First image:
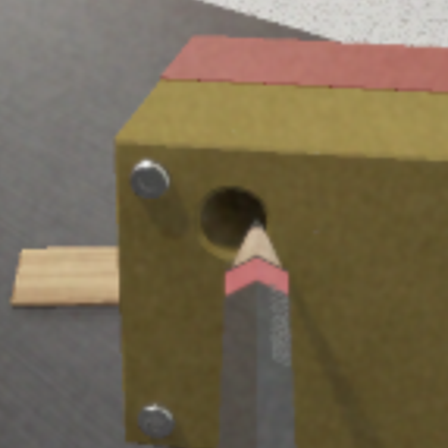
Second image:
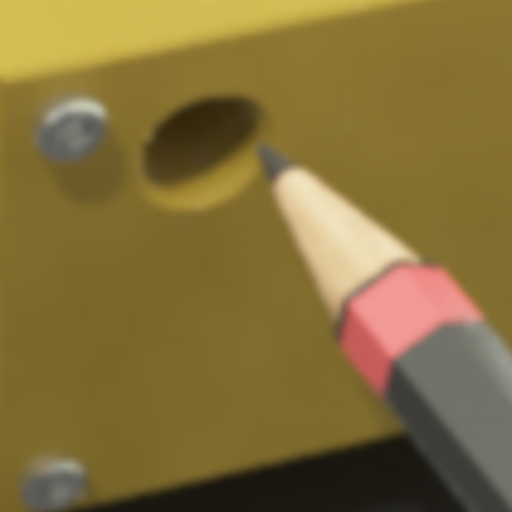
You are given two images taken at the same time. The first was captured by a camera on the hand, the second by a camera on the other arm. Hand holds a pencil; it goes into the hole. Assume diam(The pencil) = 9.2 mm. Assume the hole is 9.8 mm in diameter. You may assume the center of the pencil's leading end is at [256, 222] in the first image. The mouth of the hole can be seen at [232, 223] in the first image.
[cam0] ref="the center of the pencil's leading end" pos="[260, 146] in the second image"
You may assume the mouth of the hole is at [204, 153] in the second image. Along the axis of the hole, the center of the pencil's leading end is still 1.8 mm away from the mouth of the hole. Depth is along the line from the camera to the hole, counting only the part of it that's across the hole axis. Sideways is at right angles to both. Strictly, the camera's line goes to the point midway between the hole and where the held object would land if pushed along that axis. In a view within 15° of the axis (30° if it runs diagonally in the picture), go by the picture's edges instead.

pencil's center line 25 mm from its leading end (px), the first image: [256, 314]
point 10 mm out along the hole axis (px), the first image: [220, 251]
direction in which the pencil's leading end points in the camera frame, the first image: [0.00, -0.36, 0.93]
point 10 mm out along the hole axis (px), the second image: [254, 233]
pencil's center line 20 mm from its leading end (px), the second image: [400, 320]
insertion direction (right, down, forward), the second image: [-0.27, -0.66, 0.70]
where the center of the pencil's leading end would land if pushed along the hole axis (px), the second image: [251, 132]
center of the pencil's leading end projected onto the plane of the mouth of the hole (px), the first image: [258, 217]
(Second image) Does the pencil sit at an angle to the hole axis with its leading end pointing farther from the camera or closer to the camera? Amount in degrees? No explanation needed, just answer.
8° closer
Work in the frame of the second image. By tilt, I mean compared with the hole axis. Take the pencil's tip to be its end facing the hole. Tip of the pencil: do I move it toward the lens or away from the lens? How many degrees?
Away from the lens, 8°
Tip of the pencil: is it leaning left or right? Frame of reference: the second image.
Left.
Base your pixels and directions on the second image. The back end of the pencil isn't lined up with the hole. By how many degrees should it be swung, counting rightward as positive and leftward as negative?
-5°
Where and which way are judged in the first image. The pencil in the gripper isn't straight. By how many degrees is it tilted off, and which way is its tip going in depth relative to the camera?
2°, tip toward the camera
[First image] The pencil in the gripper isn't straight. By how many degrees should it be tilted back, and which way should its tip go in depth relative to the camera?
2°, tip away from the camera
